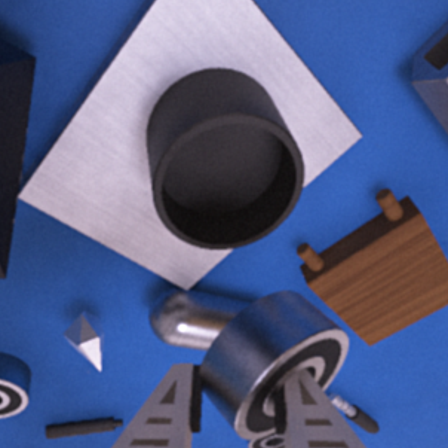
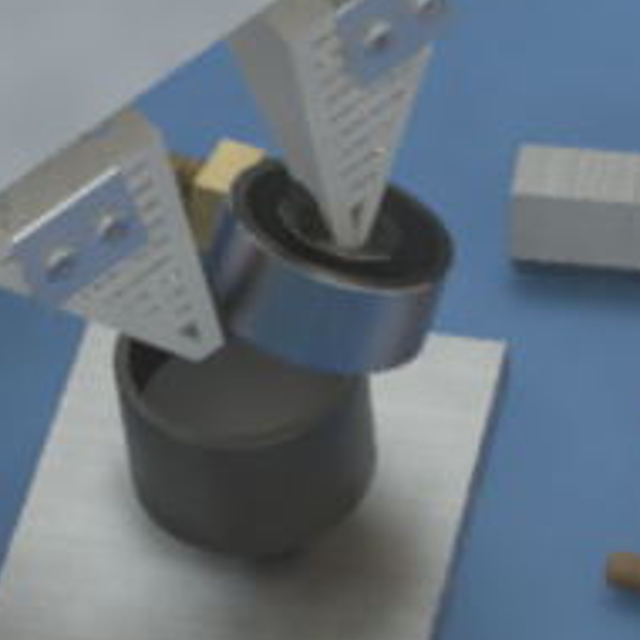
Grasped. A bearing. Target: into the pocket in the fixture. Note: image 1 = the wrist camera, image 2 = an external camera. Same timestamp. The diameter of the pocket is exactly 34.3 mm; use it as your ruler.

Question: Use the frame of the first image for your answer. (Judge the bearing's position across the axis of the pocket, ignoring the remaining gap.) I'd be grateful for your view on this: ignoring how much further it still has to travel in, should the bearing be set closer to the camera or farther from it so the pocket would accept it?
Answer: closer
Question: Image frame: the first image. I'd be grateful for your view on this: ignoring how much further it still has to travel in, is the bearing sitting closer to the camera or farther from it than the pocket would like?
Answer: farther
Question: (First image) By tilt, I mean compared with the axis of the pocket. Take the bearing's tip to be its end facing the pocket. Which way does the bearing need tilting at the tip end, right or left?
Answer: Right
